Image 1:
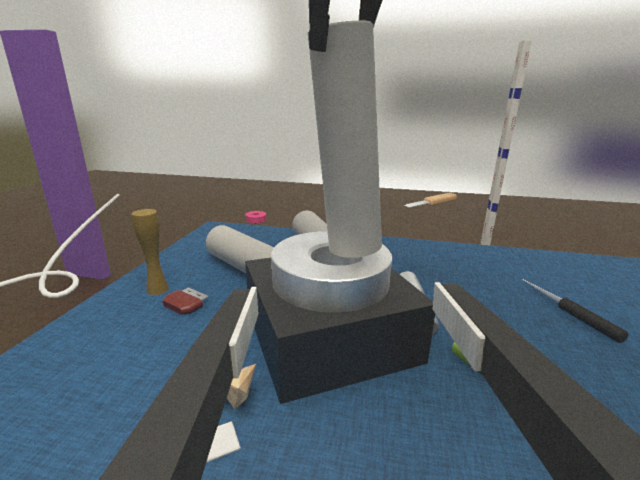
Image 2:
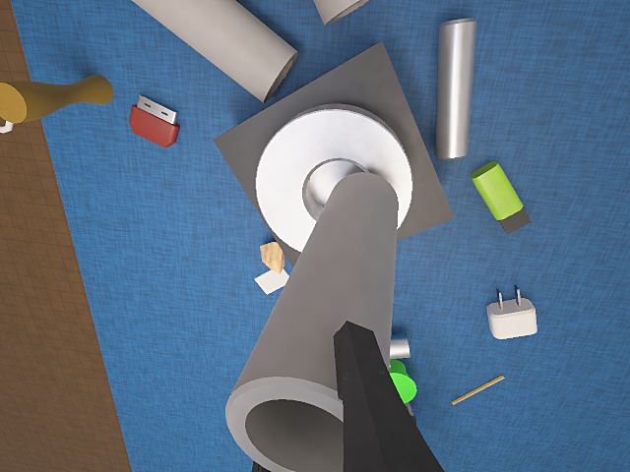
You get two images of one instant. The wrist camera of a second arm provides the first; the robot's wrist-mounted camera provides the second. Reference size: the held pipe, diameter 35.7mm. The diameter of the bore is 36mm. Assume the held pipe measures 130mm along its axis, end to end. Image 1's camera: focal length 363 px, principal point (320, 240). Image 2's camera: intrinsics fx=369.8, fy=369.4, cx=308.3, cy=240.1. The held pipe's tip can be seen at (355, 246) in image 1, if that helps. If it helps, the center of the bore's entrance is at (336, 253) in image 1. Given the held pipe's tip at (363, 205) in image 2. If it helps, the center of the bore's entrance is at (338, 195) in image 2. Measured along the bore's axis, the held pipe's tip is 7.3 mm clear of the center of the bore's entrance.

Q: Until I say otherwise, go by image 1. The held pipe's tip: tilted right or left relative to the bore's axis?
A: Right
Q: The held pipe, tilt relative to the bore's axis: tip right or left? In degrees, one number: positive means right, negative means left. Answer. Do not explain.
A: 6
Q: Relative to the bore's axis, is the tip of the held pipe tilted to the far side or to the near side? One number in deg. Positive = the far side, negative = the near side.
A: 1
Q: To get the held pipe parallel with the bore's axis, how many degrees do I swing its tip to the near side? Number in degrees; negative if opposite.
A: 1
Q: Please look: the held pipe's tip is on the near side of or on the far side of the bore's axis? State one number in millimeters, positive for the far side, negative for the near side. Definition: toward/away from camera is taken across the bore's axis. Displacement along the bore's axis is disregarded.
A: -3
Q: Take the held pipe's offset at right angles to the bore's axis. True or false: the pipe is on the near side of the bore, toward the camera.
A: True
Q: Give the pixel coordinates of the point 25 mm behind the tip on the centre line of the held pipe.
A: (352, 211)
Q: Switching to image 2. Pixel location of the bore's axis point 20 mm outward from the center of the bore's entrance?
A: (336, 209)
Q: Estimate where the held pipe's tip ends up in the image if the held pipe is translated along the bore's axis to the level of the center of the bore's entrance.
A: (363, 200)
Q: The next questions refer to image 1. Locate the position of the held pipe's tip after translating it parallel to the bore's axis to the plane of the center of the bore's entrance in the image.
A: (354, 255)
